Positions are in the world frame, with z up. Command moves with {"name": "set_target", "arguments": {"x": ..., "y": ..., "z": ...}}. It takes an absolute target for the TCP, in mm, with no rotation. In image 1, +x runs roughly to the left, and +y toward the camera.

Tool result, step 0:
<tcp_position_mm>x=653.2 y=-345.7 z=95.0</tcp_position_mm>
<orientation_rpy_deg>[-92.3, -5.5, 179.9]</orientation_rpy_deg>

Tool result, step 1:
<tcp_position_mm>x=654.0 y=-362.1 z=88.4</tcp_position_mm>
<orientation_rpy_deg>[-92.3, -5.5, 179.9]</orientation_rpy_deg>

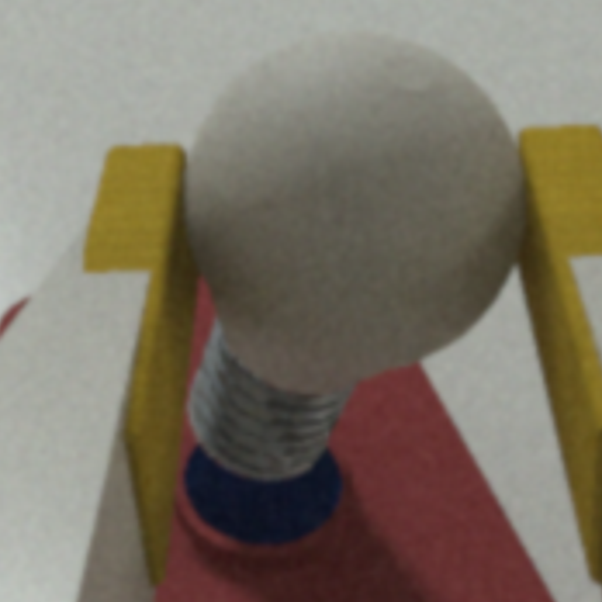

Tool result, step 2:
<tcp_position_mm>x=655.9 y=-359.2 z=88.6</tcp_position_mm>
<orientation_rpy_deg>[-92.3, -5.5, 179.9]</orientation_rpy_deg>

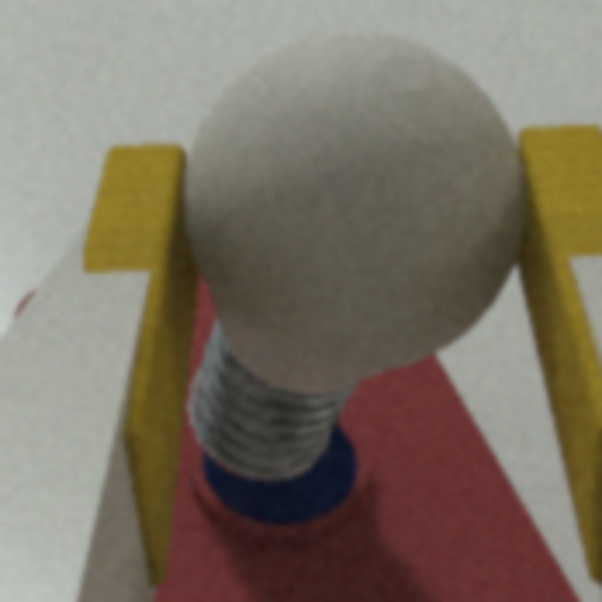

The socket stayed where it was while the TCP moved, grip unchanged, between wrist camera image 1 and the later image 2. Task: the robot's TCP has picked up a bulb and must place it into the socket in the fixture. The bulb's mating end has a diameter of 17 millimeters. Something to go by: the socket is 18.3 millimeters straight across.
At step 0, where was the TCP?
x=653.2 y=-345.7 z=95.0
